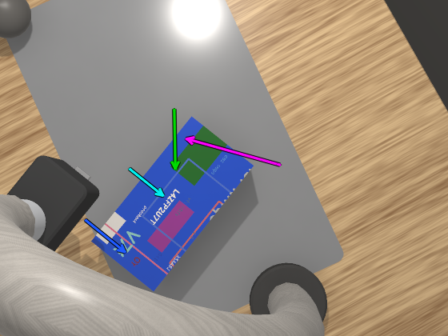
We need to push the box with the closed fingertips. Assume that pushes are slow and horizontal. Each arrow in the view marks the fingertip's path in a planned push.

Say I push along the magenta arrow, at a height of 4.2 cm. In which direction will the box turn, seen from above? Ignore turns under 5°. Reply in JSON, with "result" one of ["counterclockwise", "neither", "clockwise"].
{"result": "counterclockwise"}
